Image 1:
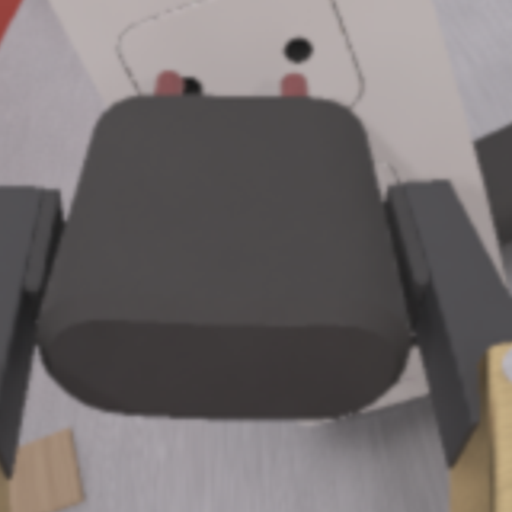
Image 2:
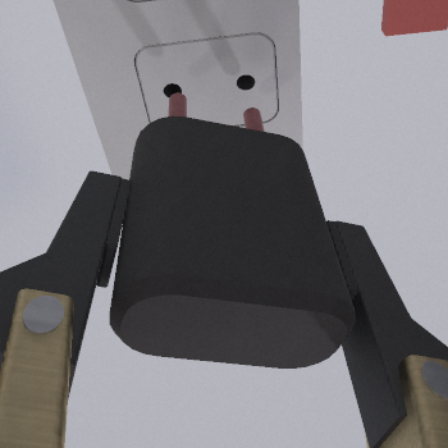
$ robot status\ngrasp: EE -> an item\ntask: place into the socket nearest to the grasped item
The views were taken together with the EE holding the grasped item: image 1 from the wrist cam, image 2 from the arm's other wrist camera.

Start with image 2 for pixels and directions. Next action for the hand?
Turn the item 23° counterclockwise, as seen from its tail end. Move the item 1.4 mm left and 1.8 mm to the near side. Then push it straight in.
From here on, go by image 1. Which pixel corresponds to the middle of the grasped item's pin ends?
(231, 82)
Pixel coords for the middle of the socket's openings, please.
(242, 70)
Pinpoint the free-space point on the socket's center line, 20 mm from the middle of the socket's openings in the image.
(246, 142)
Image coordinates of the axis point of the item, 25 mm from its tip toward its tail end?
(228, 185)
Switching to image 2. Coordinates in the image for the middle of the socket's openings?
(209, 86)
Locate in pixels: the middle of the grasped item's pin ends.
(215, 106)
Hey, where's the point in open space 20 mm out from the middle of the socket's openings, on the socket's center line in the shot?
(210, 138)
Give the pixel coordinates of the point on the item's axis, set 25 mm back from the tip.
(221, 181)
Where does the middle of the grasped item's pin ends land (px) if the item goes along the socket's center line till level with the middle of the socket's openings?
(214, 92)
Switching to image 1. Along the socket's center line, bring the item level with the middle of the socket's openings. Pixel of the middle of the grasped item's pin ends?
(231, 63)
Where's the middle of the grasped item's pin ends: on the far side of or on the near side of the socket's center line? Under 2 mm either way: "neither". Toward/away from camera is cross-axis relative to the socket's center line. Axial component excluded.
neither
